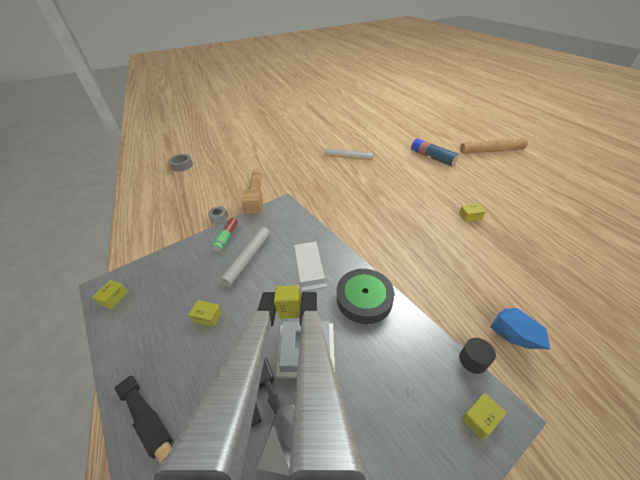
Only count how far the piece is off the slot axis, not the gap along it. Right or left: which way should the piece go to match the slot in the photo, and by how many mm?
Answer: Right, 7.0 mm
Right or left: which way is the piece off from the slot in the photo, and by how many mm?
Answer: Left, 7.0 mm
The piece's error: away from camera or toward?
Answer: Away from the camera.
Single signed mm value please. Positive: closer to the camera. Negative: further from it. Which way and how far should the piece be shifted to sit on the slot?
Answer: 1.4
